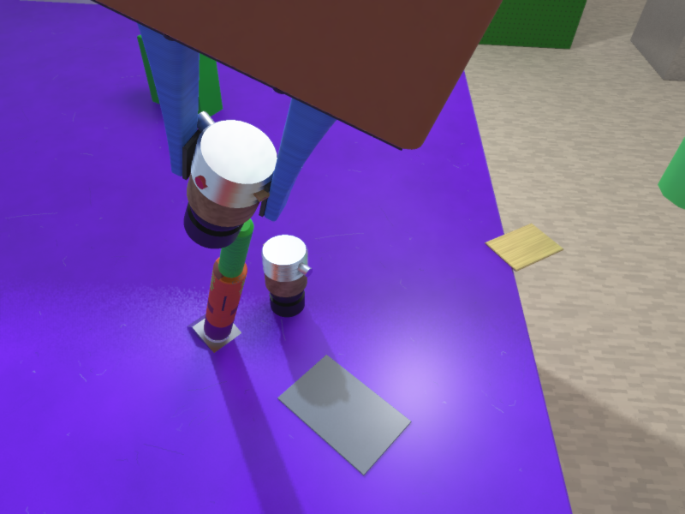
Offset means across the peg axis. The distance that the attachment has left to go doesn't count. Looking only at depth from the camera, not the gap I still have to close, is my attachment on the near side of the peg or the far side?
It's on the near side.
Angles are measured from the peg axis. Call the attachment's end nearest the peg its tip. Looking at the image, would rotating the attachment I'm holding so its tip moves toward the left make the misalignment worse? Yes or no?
Yes
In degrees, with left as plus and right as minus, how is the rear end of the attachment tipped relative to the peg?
-7°
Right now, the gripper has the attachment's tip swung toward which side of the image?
Left
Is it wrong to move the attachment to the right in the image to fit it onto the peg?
No
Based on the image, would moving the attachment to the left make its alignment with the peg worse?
Yes
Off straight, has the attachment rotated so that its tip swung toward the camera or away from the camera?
Away from the camera
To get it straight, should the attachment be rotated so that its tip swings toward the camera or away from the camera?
Toward the camera
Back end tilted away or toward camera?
toward
